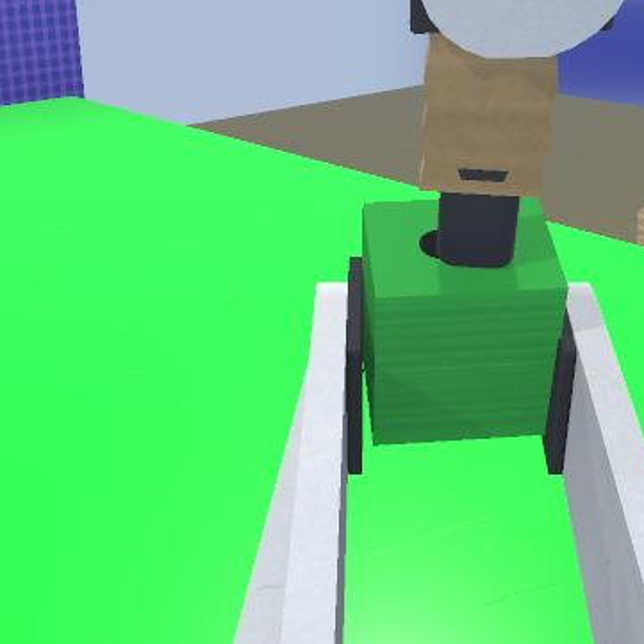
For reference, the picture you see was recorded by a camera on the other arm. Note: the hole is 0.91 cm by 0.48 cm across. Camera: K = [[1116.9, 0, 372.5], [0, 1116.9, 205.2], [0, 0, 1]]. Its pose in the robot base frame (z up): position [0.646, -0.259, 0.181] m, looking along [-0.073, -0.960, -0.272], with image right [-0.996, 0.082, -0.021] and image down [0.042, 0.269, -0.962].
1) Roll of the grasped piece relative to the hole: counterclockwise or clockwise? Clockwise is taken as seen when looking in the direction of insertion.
clockwise
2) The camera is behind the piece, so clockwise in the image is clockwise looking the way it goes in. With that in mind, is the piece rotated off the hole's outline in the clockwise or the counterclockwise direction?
It's rotated off in the clockwise direction.
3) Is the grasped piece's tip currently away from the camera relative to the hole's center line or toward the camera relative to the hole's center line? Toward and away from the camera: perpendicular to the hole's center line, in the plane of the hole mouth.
toward
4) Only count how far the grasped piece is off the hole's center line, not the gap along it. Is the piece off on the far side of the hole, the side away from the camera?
No
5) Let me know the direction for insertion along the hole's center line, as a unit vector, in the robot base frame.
[0.00, -0.38, -0.93]
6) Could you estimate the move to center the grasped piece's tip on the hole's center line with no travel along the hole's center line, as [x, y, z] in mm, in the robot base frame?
[1.2, -2.2, 0.9]
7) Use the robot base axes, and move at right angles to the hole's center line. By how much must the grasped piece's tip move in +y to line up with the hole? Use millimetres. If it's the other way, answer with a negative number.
-2.2
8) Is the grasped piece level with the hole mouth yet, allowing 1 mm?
yes
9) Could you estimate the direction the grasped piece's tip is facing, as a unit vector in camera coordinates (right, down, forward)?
[-0.01, 0.79, 0.61]
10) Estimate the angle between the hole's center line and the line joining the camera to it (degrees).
50°
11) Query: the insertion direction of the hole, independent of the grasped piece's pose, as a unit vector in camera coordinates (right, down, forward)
[-0.01, 0.79, 0.61]
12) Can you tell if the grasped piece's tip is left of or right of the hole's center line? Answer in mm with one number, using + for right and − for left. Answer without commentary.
1.6
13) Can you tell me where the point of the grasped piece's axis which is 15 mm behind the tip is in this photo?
[484, 143]
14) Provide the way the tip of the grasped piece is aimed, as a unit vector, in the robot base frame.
[0.00, -0.38, -0.93]
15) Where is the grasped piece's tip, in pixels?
[474, 255]
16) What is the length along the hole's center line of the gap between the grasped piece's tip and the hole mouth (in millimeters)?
0.2 mm
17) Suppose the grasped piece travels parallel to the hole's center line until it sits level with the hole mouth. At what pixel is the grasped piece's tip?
[474, 256]
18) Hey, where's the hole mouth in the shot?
[461, 243]
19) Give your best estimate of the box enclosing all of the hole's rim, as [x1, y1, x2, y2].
[420, 228, 501, 258]
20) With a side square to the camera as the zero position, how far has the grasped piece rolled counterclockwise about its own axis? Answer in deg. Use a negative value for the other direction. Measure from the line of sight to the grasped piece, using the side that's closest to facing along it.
2
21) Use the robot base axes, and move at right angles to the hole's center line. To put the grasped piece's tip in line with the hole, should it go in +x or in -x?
+x
